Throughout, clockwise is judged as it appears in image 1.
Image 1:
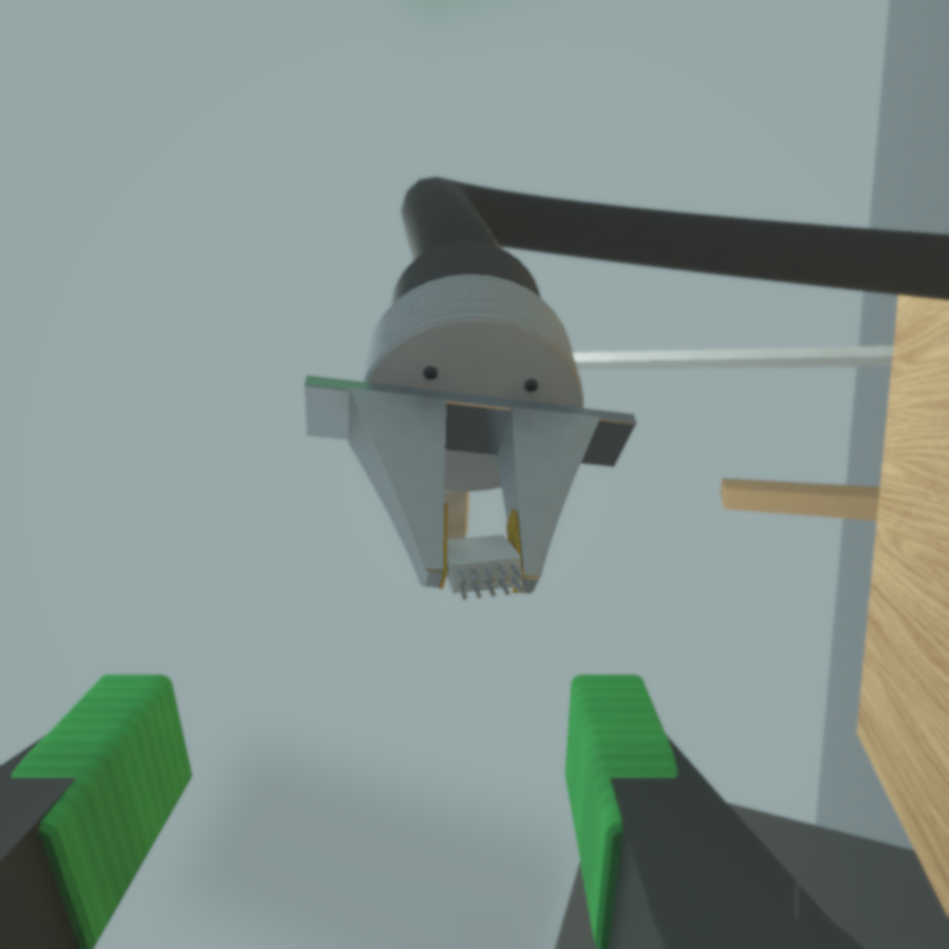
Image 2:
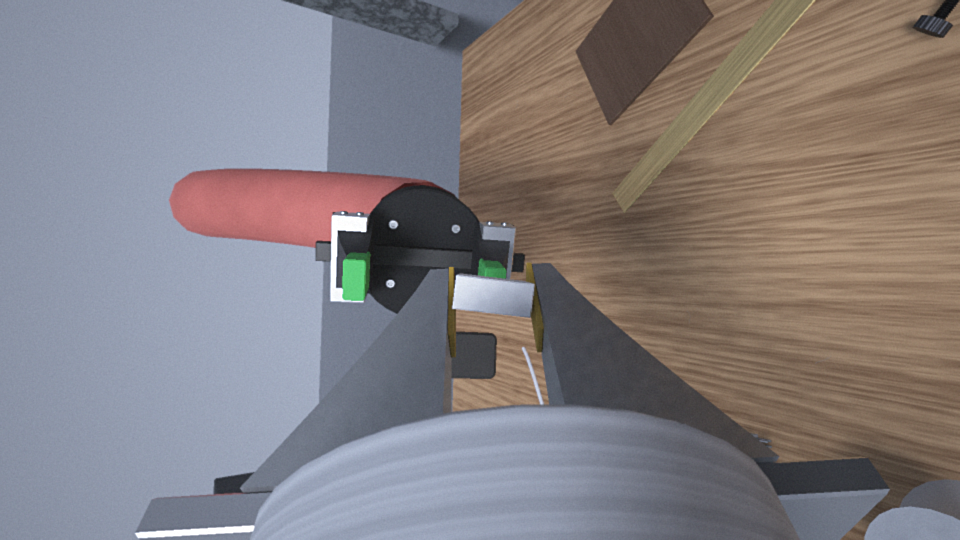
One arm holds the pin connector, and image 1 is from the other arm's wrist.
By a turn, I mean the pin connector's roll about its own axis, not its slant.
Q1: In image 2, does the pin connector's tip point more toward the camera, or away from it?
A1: Away
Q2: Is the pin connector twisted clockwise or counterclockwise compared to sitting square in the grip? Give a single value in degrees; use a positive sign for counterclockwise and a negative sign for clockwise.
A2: 10
